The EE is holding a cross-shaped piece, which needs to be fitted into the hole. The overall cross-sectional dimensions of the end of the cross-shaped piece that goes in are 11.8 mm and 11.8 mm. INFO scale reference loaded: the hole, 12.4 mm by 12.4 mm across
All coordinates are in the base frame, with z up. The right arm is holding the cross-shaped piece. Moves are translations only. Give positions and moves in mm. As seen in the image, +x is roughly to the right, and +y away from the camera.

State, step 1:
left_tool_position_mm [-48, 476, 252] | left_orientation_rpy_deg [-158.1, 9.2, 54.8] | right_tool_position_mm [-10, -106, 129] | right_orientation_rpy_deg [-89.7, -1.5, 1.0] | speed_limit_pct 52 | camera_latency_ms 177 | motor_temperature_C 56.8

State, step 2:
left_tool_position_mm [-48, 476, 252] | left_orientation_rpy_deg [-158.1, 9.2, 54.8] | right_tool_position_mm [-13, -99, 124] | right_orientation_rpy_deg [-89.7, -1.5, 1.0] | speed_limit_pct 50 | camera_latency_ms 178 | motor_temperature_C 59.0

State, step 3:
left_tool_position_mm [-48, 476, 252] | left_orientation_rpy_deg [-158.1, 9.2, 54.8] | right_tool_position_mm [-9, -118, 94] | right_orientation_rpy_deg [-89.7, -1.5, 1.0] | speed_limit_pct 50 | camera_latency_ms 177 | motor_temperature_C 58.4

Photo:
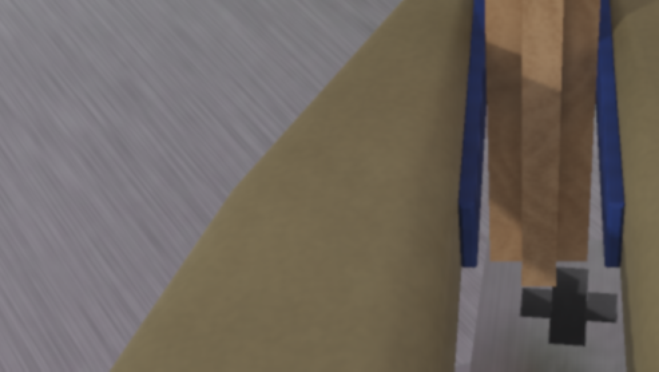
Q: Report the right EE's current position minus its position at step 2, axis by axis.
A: [4, -19, -30]

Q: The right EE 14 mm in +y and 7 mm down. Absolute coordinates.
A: [-9, -104, 87]

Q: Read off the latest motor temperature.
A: 58.4 C

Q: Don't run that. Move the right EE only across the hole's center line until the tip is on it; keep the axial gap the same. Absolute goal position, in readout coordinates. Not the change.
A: [-5, -117, 94]
